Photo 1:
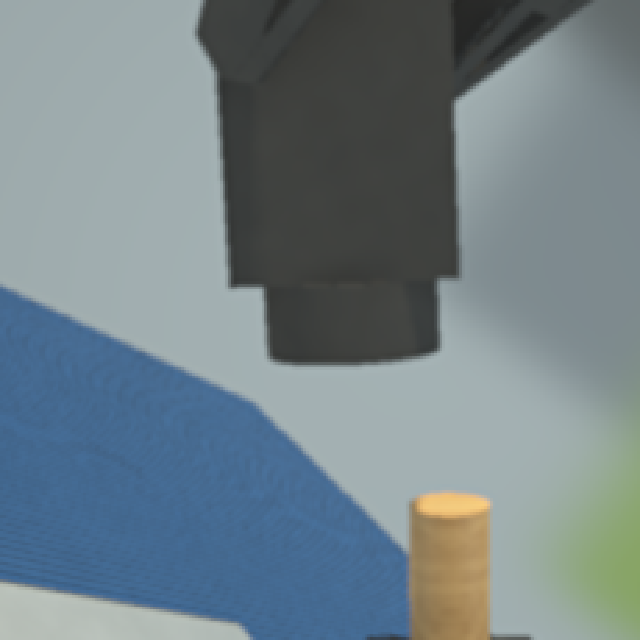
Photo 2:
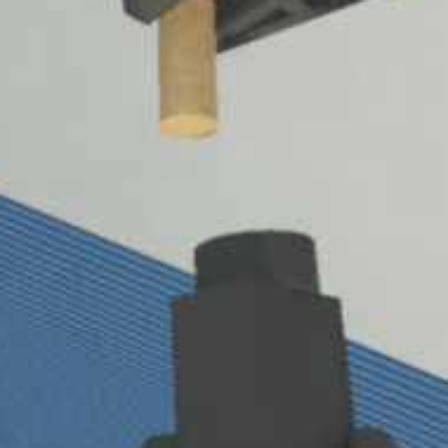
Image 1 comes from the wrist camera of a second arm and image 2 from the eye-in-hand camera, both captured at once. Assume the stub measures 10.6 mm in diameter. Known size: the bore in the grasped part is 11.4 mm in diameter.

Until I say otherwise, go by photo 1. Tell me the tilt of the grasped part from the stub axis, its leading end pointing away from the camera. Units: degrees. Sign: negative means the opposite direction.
1

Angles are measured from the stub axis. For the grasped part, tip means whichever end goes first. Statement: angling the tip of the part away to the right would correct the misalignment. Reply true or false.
false

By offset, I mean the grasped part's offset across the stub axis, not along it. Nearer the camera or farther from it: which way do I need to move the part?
Farther from it.

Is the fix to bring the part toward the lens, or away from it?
Away from the lens, 3.9 mm.

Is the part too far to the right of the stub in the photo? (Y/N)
N

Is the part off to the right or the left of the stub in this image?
The left
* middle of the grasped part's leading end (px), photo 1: x=354, y=353
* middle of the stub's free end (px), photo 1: x=449, y=503
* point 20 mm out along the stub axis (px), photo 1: x=448, y=352
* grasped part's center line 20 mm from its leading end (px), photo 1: x=346, y=191
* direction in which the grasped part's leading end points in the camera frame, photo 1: [0.04, 0.99, 0.11]
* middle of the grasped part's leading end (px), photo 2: x=254, y=246
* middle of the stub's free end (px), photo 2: x=188, y=127
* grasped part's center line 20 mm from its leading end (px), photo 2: x=263, y=361
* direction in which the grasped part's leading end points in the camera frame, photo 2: [-0.07, -0.94, 0.33]
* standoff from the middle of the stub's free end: 20.5 mm
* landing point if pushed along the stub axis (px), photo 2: x=248, y=139
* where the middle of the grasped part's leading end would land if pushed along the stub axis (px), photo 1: x=356, y=513
